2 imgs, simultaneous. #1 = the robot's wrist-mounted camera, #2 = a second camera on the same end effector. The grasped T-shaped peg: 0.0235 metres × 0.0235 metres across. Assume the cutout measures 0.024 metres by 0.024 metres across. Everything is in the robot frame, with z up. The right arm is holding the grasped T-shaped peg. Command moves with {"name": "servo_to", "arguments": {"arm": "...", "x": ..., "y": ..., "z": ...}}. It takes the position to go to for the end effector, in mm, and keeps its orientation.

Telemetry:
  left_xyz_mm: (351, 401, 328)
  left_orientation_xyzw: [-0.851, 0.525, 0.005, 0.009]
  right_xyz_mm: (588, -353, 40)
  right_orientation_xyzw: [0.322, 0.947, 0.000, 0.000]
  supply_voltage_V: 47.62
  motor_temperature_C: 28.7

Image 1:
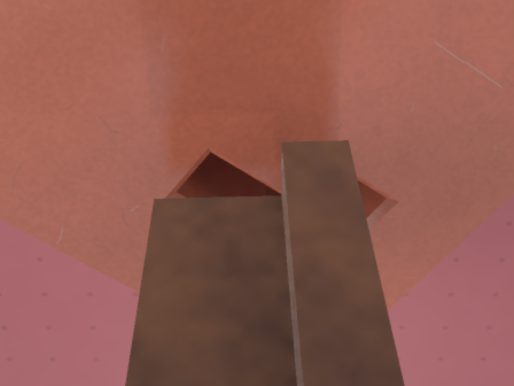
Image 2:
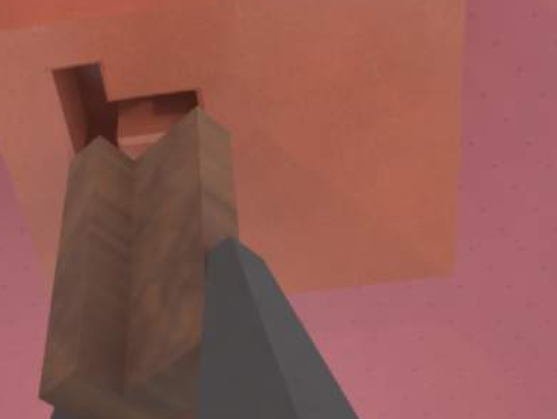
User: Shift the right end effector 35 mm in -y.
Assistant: {"name": "servo_to", "arguments": {"arm": "right", "x": 588, "y": -388, "z": 40}}
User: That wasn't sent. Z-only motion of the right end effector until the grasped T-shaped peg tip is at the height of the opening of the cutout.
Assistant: {"name": "servo_to", "arguments": {"arm": "right", "x": 588, "y": -353, "z": 32}}
